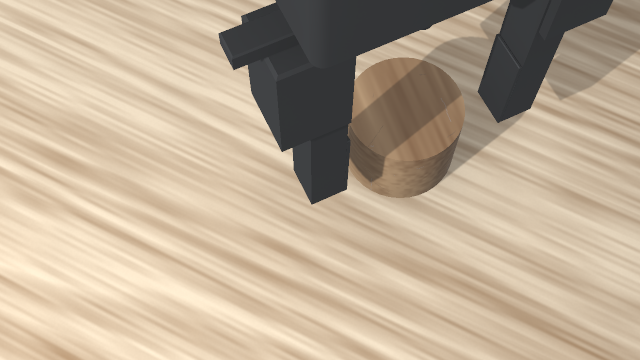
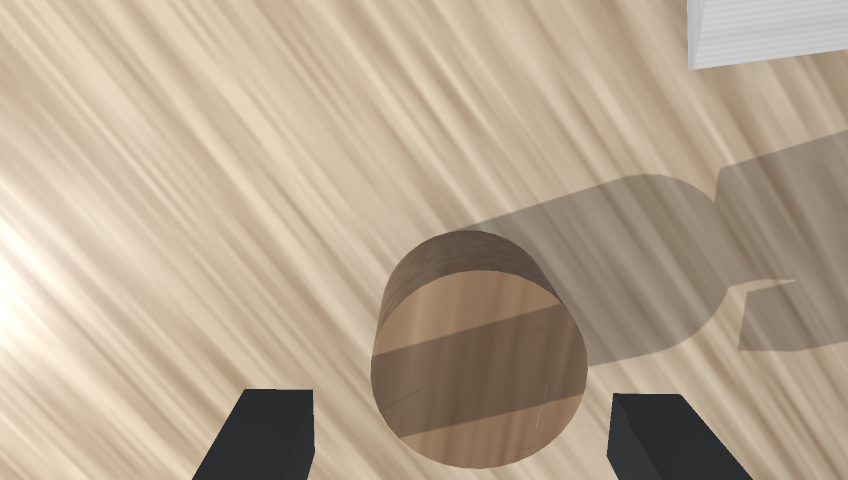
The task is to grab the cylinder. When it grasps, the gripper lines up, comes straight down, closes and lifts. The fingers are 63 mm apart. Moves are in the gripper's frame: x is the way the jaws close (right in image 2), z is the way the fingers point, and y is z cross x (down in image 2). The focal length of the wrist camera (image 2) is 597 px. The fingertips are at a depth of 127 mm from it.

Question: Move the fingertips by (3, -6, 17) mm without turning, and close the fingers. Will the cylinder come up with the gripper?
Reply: Yes.

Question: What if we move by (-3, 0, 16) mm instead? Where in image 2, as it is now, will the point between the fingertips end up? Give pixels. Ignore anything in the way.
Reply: (446, 386)
